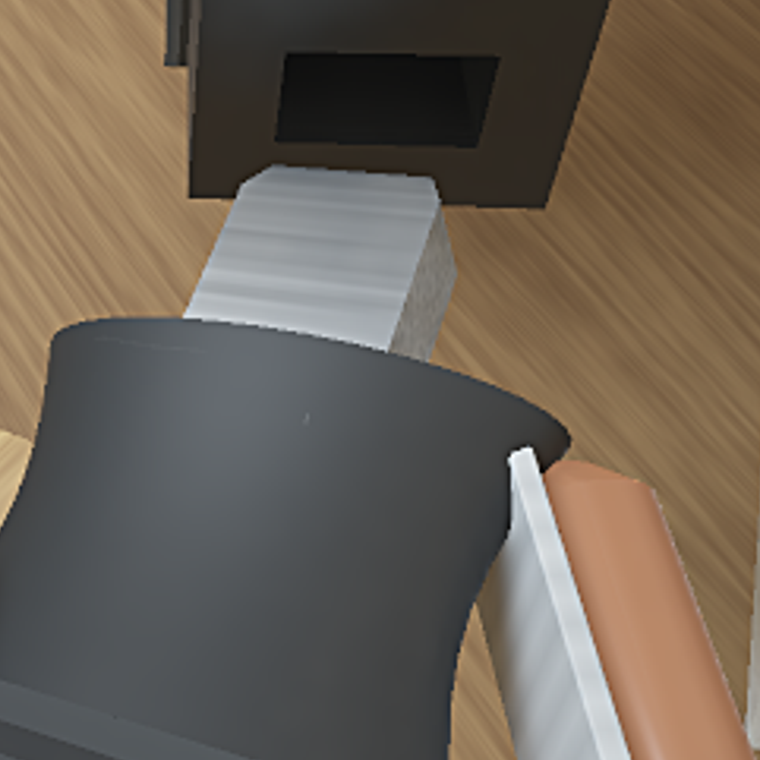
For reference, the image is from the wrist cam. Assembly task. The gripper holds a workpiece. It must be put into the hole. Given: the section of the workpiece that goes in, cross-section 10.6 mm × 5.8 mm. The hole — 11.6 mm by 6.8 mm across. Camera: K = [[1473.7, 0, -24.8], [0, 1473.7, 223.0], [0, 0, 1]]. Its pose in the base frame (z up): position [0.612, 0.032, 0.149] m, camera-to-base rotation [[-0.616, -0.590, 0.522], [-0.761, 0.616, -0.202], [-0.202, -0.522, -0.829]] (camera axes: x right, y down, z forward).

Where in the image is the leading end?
(359,200)
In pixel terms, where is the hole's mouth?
(383,100)
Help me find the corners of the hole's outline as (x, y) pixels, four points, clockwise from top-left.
(285,51), (501,56), (477,148), (274,142)
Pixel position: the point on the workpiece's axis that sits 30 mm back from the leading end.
(159,720)
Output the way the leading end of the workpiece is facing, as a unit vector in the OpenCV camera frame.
[0.42, -0.76, 0.50]
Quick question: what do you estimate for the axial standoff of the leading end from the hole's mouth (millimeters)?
7.5 mm
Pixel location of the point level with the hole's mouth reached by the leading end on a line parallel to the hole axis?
(348,108)
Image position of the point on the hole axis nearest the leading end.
(396,193)
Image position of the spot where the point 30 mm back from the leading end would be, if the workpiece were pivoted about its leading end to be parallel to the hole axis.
(420,735)
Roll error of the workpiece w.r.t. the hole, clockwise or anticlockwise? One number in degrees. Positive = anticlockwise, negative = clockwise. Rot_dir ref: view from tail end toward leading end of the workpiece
+18
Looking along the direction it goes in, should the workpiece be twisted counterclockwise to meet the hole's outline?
No.
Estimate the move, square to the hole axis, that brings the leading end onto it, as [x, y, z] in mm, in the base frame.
[-1.2, -1.5, 0.4]
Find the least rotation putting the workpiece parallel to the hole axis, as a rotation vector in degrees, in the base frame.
[8, 2, 20]
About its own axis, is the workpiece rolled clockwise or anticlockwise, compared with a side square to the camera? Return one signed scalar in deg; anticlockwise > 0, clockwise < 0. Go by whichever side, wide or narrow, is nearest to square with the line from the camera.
+24
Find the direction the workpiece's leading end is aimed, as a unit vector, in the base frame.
[0.45, -0.89, -0.10]
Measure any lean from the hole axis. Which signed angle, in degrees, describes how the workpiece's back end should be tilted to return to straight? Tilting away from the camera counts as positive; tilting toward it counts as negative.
-5°
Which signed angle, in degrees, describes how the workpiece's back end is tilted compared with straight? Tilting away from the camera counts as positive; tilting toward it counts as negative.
+5°
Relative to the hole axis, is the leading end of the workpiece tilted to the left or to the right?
right
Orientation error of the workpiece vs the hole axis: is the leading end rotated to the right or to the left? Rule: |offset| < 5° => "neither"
right
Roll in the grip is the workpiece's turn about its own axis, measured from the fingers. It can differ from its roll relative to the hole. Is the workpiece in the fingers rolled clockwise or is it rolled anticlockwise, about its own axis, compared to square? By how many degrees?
anticlockwise, 21°
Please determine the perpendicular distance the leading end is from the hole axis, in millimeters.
2.0 mm
